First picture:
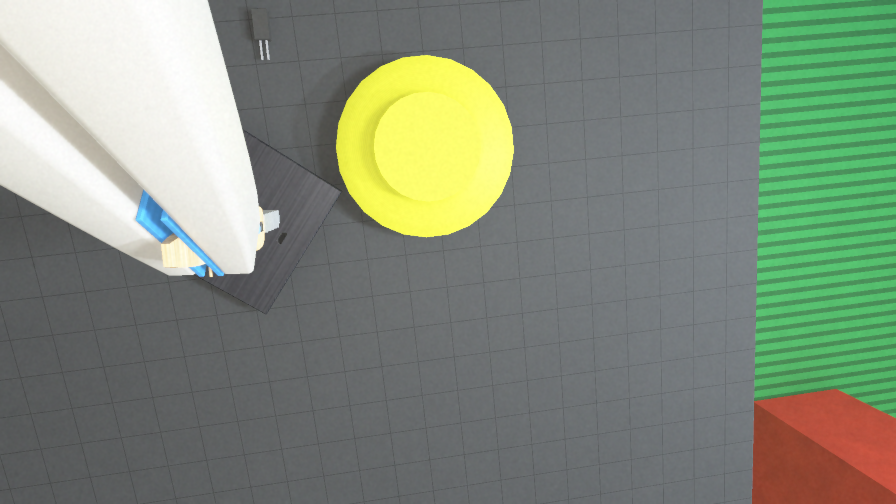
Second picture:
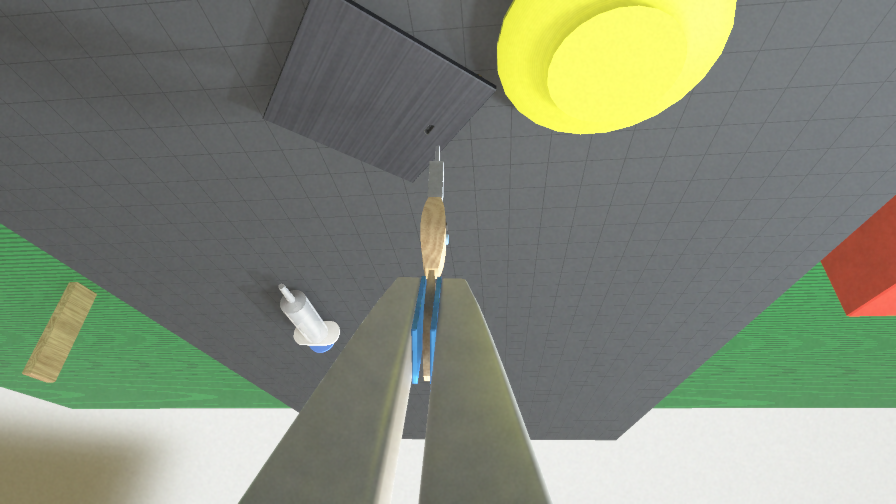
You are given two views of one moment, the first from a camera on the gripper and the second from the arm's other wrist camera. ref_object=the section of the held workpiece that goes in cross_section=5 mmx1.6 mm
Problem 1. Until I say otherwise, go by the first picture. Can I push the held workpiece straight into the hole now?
No. Roll the held workpiece 33.4° clockwise, as seen from its back end. Move the held workpiece 0.48 cm left and 1.14 cm down in the image. Then push it straight in.

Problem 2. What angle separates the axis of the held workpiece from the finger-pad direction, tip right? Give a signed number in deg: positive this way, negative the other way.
-0.9
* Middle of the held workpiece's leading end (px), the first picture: (277, 216)
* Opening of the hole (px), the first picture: (281, 237)
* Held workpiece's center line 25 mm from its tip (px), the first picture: (257, 223)
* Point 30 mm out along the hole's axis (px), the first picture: (261, 248)
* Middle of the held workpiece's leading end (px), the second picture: (437, 149)
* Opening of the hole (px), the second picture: (428, 129)
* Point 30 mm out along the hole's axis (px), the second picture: (425, 184)
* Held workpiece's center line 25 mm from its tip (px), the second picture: (435, 202)
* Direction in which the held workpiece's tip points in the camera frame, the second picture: [0.02, -0.85, 0.53]
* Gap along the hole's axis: 2.29 cm
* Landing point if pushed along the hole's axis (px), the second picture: (439, 107)
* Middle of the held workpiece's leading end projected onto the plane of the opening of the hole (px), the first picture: (291, 211)
